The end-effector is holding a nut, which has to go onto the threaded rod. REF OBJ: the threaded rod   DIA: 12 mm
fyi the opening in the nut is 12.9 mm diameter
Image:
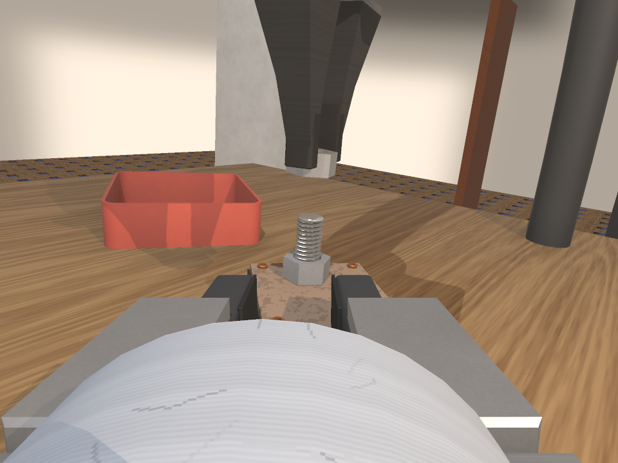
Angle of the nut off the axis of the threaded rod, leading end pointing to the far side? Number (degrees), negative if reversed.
0
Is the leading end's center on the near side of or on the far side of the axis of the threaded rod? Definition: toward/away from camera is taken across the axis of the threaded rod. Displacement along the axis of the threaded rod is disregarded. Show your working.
Leading end at x=310, y=173, threaded rod at x=310, y=216
Gap along the axis ≈ 18.6 mm
Pushed straight on, it lands at x=307, y=214
Its miss has a component of 1.5 px to the far side
Scale that way ≈ 0.57 px/mm
Offset = 1.5 / 0.57 = 2.6 mm
Answer: Far side
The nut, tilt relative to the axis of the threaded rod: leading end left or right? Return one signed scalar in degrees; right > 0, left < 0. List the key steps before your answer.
Leading end at x=310, y=173
10 mm back along its center line: x=313, y=150
If it were straight, that would be at x=312, y=150
The difference has a component of 0.5 px right
At about 2.31 px/mm, that's 0.5 / 2.31 = 0.2 mm
Its top leans asin(0.2 / 10) = 1° that way, so its leading end points left
Answer: -1
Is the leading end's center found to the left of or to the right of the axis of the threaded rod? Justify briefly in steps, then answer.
Leading end at x=310, y=173, threaded rod at x=310, y=216
Gap along the axis ≈ 18.6 mm
Pushed straight on, it lands at x=307, y=214
Its miss has a component of 3.4 px left
Scale that way ≈ 2.23 px/mm
Offset = 3.4 / 2.23 = 1.5 mm
Answer: Left
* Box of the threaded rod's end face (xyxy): [297, 213, 323, 220]
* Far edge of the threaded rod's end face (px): x=310, y=213
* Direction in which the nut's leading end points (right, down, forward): [-0.10, 0.95, 0.30]
